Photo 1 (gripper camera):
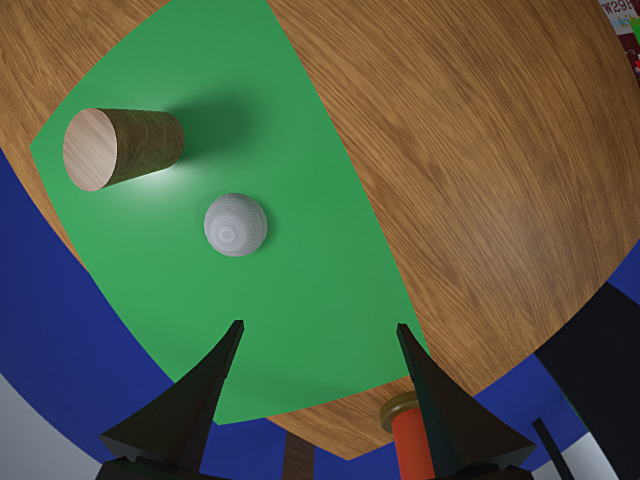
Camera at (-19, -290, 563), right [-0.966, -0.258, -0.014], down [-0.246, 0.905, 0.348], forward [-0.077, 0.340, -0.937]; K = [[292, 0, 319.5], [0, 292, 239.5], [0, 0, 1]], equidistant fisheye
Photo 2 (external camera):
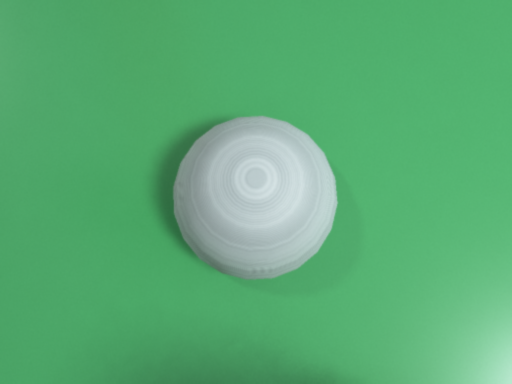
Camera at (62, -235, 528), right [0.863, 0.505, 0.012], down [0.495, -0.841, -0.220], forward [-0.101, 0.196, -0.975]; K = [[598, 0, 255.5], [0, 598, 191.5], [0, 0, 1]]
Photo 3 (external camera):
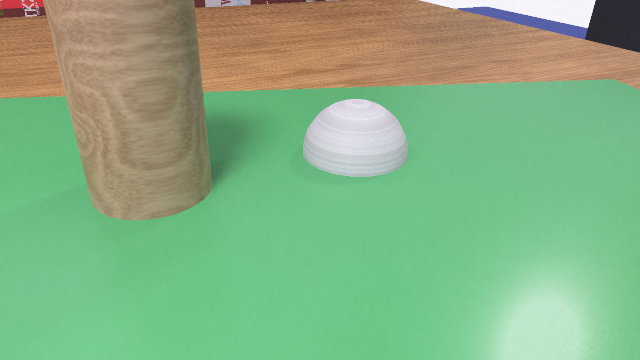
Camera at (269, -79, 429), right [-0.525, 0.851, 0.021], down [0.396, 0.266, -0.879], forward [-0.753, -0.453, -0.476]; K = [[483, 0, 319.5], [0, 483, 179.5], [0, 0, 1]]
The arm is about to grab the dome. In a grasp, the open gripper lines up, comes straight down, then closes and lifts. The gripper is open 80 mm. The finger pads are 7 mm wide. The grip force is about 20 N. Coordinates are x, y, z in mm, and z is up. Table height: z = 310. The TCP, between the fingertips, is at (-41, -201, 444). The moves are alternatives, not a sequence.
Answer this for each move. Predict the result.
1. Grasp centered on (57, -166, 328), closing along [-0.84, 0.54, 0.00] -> The fingers miss it, and close on air.
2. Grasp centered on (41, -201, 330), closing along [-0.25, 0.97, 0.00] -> It slips out of the fingers as they lift.
